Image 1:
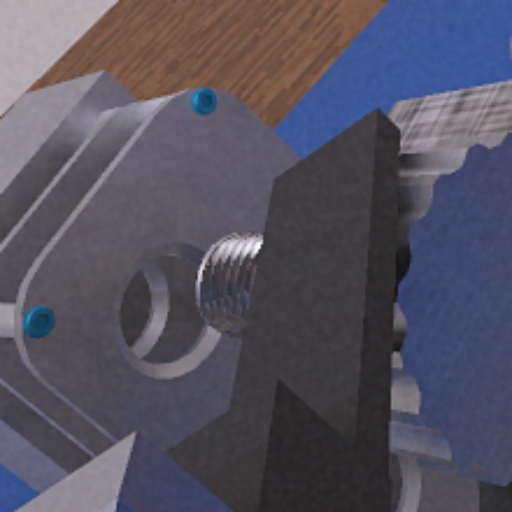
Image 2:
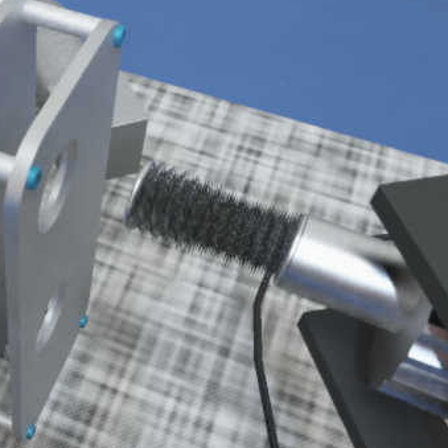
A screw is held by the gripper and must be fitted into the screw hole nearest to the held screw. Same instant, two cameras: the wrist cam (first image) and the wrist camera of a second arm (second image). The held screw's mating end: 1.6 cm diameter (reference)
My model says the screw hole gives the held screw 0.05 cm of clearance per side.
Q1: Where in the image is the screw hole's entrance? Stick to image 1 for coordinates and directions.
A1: (172, 309)

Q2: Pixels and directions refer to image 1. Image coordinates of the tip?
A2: (237, 282)

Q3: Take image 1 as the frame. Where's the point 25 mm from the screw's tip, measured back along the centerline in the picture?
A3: (324, 288)

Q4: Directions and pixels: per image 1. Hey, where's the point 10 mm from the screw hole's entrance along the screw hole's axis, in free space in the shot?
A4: (202, 310)

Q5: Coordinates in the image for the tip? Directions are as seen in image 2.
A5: (136, 193)

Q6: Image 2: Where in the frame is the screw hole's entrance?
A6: (58, 186)

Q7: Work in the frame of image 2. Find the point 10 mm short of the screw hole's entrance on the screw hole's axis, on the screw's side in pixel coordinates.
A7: (103, 201)

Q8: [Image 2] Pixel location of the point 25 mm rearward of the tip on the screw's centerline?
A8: (254, 236)

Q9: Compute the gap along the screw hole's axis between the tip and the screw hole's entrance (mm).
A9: 15

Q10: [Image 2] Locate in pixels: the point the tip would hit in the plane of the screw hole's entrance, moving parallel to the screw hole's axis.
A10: (68, 170)

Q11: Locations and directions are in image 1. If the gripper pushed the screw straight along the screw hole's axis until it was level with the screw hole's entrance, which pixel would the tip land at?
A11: (189, 282)

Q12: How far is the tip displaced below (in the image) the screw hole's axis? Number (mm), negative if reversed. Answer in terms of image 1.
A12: -4

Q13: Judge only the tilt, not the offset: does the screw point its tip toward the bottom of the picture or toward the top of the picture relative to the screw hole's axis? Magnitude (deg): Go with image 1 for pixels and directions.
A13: 2° up

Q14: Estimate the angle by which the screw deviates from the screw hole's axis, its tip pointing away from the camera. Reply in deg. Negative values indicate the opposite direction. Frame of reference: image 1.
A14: 1

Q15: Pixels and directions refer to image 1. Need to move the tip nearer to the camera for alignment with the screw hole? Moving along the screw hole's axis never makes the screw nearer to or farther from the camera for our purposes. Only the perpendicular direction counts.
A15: Yes

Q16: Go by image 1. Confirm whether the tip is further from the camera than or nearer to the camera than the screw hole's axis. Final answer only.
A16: Further
